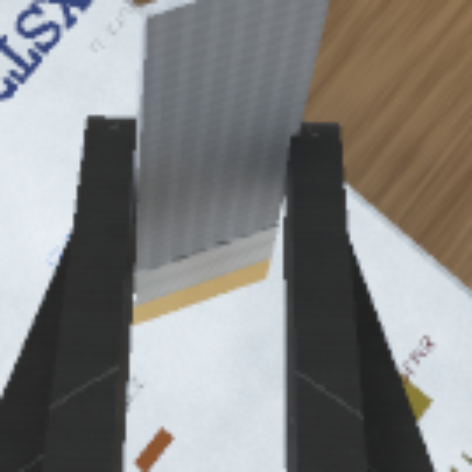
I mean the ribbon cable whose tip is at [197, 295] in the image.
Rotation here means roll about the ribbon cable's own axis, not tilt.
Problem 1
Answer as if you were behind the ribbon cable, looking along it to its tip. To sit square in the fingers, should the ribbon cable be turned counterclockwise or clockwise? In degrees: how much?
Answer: Clockwise, 22°
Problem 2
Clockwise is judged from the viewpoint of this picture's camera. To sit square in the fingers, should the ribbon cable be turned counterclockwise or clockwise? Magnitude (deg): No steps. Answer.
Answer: Clockwise, 22°
